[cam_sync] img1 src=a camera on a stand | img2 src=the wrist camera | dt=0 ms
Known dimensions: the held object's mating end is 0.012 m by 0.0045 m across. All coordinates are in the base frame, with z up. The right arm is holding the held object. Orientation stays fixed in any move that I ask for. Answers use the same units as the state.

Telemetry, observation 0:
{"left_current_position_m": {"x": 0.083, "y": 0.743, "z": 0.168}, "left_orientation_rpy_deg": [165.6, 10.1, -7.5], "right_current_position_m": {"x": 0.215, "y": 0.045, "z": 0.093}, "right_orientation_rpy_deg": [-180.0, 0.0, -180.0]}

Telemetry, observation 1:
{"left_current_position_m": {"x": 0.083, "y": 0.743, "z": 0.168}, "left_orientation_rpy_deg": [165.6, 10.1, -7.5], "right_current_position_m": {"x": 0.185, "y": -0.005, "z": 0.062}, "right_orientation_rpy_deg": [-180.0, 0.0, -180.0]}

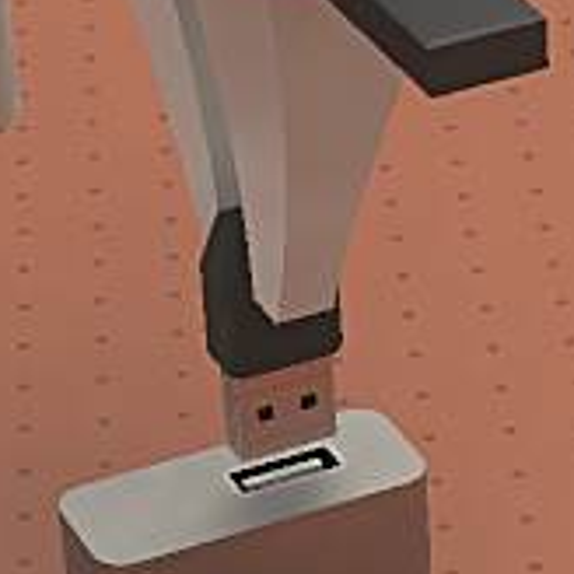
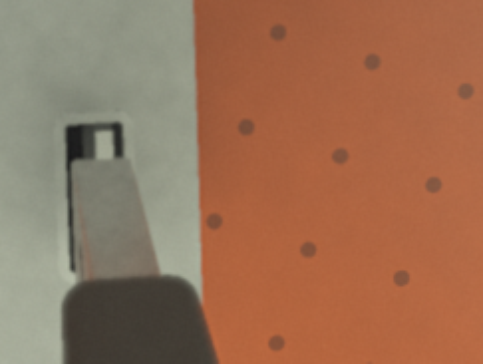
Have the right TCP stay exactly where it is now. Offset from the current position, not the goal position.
{"x": 0.000, "y": 0.000, "z": 0.000}
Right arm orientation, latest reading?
[-180.0, 0.0, -180.0]
